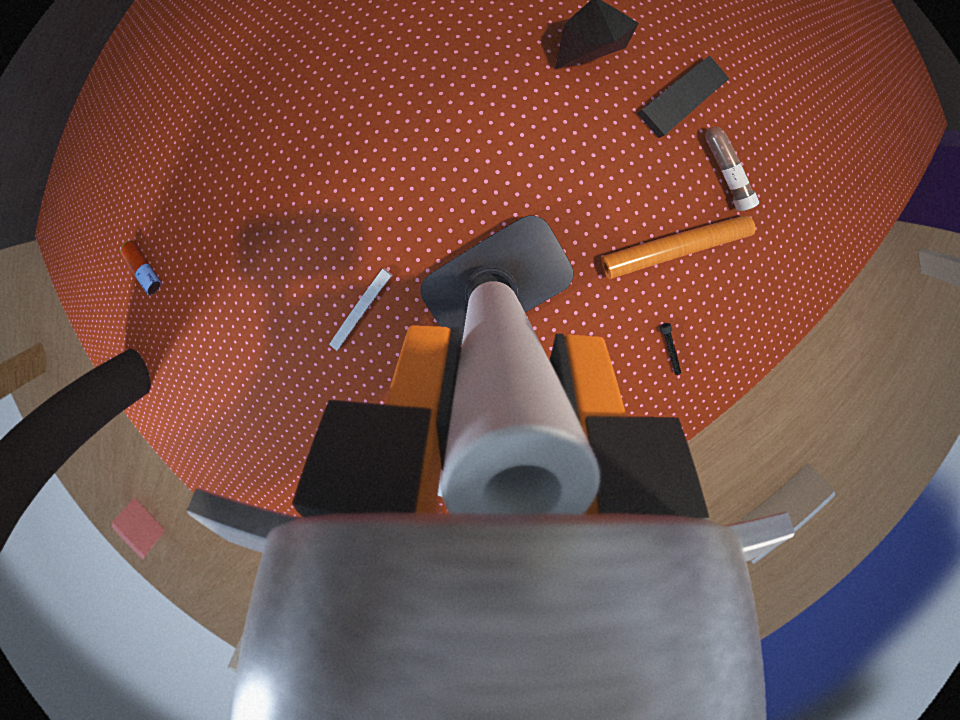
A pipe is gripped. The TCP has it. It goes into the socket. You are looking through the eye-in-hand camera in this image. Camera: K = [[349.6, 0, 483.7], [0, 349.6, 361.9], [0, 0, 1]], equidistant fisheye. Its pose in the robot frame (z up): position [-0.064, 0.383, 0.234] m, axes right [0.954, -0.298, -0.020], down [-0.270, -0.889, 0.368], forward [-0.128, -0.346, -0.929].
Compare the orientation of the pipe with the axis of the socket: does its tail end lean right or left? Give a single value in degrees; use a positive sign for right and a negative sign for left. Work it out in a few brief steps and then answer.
Tip at [493, 306]
50 mm back along its center line: [498, 340]
If it were straight, that would be at [493, 340]
The difference has a component of 4.9 px right
At about 3.18 px/mm, that's 4.9 / 3.18 = 1.5 mm
Its tail end leans asin(1.5 / 50) = 2° that way, so its tip points left
So: 2
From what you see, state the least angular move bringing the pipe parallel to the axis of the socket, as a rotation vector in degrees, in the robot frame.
[-1, -2, 0]
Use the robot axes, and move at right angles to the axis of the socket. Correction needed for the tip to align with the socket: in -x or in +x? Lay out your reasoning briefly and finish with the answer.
Move right ≈ -0.7 mm, along [0.95, -0.30, 0.00]
Move down in the image ≈ 1.9 mm, along [-0.30, -0.95, 0.00]
x: -0.7 × 0.95 + 1.9 × -0.3 = -1.2 mm
So: -x
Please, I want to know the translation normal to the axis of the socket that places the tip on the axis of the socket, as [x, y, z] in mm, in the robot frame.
[-1.2, -1.6, 0.0]
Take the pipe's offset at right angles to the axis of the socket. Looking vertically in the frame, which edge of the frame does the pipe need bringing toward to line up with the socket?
The bottom edge
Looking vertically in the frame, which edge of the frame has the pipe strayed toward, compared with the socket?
The top edge
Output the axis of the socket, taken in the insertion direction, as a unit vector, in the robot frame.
[0.00, 0.00, -1.00]
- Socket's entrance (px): [491, 294]
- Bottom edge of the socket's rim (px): [491, 314]
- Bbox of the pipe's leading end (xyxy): [468, 281, 518, 329]
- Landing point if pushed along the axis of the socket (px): [492, 291]
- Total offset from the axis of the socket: 2.0 mm
